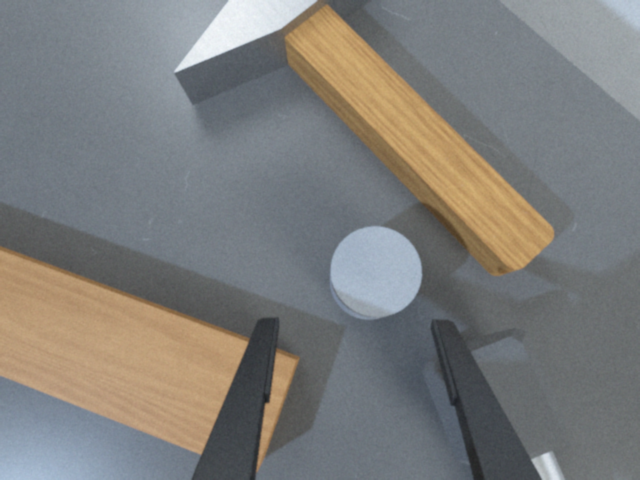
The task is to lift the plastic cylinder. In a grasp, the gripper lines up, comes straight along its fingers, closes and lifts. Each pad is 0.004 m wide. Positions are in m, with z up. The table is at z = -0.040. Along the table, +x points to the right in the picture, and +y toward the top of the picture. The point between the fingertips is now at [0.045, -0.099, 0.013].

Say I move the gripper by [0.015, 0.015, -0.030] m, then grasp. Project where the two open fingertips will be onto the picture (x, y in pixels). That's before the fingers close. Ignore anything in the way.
[323, 286] and [448, 287]

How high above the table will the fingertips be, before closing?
0.023 m

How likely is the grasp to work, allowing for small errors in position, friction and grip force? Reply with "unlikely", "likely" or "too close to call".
too close to call

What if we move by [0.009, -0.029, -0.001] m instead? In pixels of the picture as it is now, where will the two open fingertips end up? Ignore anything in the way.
[305, 410] and [463, 413]

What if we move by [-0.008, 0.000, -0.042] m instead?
[270, 324] and [389, 325]

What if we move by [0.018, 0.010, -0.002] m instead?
[332, 291] and [480, 292]

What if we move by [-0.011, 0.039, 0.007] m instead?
[246, 205] and [397, 206]

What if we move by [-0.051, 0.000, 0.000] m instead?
[129, 321] and [280, 323]

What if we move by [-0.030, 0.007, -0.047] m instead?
[221, 307] and [336, 308]
